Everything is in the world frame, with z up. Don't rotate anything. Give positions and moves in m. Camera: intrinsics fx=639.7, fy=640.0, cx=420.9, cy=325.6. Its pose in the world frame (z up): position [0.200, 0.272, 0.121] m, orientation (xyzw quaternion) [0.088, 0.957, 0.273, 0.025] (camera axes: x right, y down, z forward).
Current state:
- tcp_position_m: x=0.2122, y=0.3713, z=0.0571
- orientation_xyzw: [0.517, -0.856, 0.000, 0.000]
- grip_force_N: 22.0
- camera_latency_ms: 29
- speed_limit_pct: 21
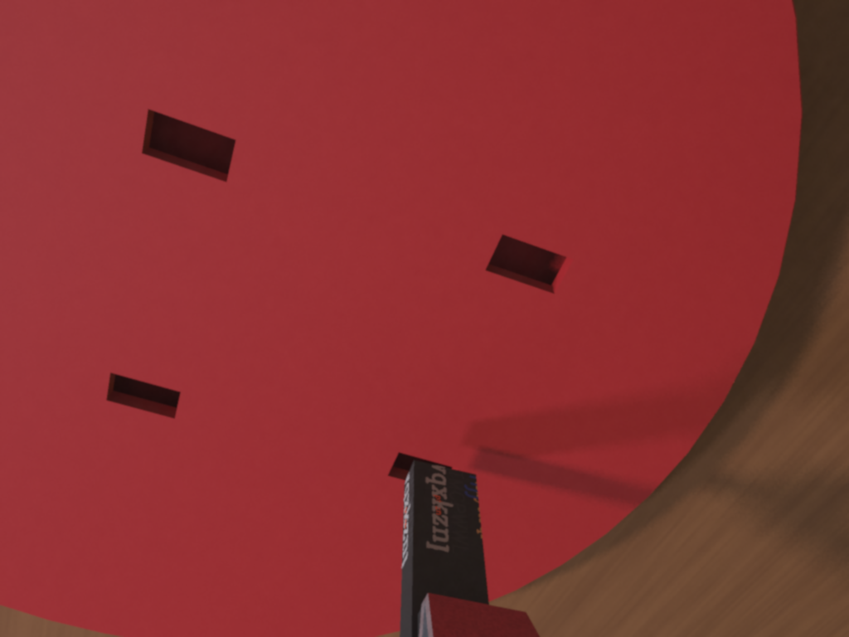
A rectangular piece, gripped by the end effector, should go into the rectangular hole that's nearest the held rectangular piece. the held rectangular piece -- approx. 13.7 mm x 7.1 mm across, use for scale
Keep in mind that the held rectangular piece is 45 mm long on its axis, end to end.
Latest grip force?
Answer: 22.0 N

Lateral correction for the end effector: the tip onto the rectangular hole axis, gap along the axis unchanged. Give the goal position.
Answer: x=0.2171, y=0.3777, z=0.0571

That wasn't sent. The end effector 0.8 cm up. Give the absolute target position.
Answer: x=0.2122, y=0.3713, z=0.0651
